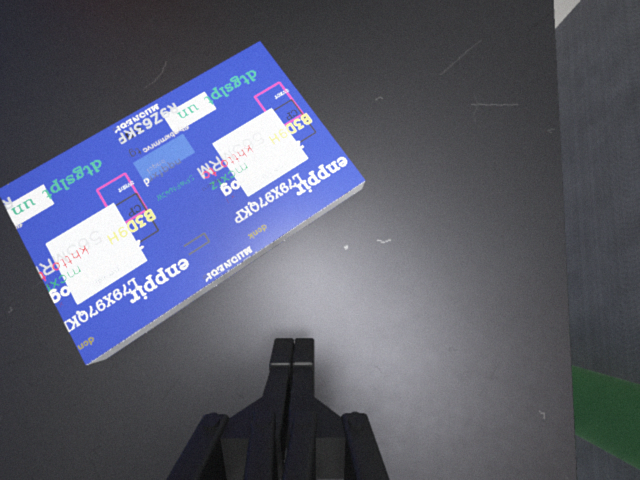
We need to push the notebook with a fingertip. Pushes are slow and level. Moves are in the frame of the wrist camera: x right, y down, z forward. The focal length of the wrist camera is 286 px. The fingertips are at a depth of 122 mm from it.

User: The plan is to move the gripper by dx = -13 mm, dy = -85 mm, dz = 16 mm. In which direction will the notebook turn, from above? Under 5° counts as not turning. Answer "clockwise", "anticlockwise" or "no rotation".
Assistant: anticlockwise
